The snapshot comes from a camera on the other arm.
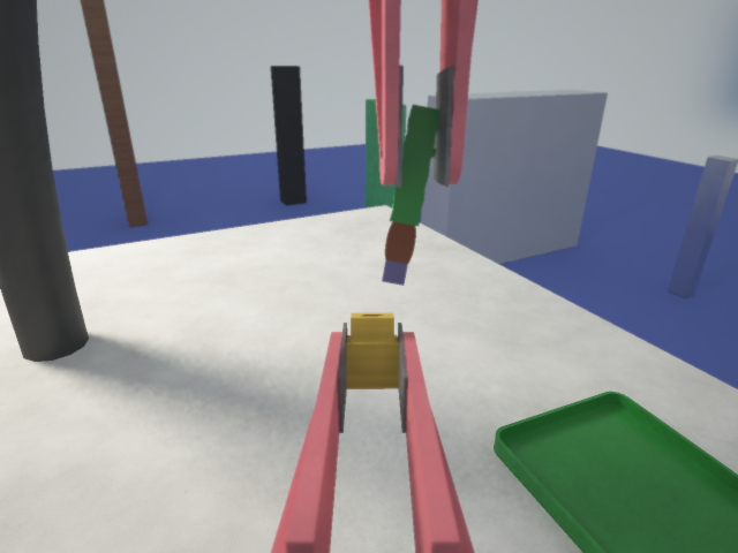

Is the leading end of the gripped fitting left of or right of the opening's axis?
right

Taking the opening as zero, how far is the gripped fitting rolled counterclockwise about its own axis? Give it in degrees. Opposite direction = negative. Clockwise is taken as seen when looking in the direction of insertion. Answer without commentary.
0

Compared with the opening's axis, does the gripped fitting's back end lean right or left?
right

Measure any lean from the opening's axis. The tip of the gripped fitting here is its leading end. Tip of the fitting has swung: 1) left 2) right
1

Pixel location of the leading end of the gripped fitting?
(392, 283)

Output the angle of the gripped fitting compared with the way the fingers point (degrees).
16

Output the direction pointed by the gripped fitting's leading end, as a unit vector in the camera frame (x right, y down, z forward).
[-0.18, 0.98, 0.09]

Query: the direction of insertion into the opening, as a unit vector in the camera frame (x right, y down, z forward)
[0.00, 0.99, 0.13]

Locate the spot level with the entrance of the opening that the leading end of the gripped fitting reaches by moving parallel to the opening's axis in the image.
(392, 317)
